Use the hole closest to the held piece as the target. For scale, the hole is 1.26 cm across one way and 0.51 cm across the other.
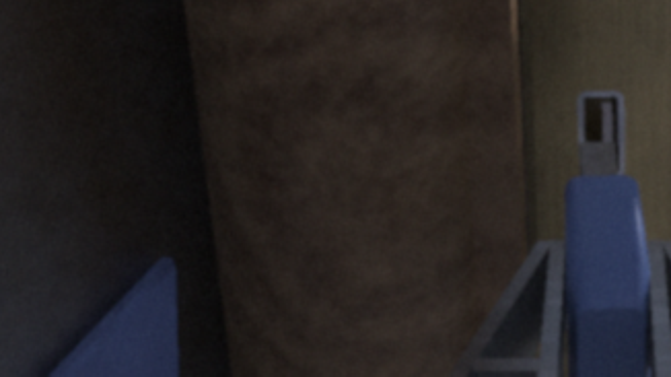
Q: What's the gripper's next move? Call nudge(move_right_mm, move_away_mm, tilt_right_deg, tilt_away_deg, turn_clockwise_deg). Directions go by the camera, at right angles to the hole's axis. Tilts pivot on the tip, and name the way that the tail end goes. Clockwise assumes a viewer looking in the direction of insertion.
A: nudge(0.5, 4.9, -3, 0, -1)
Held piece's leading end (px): (597, 182)
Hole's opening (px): (601, 135)
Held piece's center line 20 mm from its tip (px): (604, 277)
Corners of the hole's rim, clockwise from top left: (583, 96), (618, 96), (619, 172), (584, 173)

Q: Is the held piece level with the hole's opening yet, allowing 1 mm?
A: No
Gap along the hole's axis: 21 mm
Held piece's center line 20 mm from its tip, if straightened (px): (596, 278)
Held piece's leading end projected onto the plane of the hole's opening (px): (598, 105)
